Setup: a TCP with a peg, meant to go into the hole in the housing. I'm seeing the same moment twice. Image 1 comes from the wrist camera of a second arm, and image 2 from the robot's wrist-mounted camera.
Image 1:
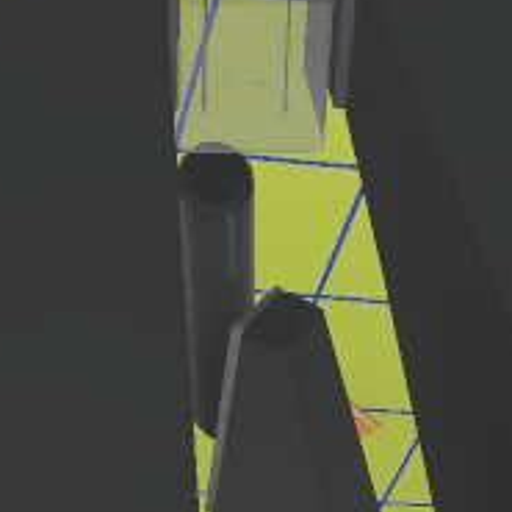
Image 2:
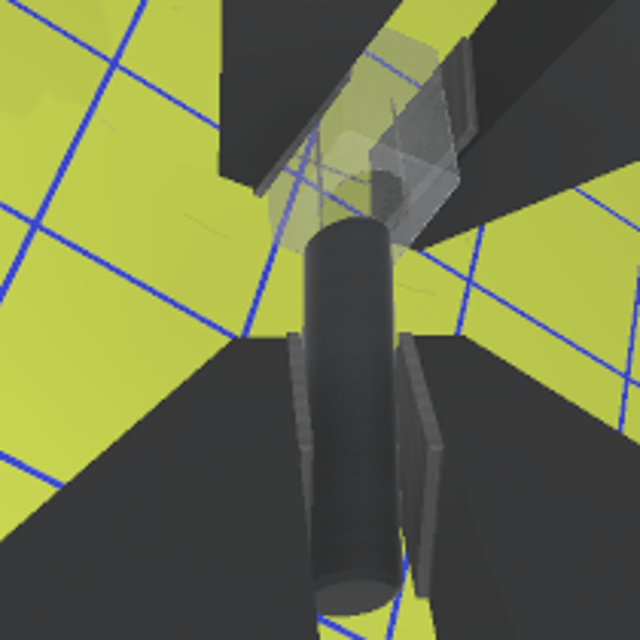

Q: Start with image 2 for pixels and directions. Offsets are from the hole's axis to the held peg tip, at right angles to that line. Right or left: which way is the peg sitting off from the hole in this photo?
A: left
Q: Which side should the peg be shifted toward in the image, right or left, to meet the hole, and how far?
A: Right, 1.9 mm
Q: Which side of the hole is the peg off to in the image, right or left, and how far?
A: Left, 1.9 mm
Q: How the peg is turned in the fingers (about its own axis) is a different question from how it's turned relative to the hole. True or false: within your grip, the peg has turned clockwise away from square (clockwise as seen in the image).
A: True
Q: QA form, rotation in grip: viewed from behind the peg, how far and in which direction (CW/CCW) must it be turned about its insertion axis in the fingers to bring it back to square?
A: 28° CCW
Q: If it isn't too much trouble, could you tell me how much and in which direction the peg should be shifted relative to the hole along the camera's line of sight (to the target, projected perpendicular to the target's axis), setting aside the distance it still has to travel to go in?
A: 2.2 mm away from the camera
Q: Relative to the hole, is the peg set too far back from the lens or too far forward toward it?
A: Too far forward toward the lens, 2.2 mm.
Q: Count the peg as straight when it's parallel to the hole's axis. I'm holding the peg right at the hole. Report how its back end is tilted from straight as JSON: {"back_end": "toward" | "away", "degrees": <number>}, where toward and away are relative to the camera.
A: {"back_end": "away", "degrees": 11}
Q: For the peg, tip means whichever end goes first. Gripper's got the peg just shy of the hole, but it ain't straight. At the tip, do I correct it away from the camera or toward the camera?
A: Away
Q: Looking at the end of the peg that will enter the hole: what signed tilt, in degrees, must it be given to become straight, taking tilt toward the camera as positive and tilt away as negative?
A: -11°
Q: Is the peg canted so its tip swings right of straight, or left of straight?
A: Right
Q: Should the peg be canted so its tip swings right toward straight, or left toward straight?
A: Left
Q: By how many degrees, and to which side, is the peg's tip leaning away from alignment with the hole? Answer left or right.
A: 3 degrees, right
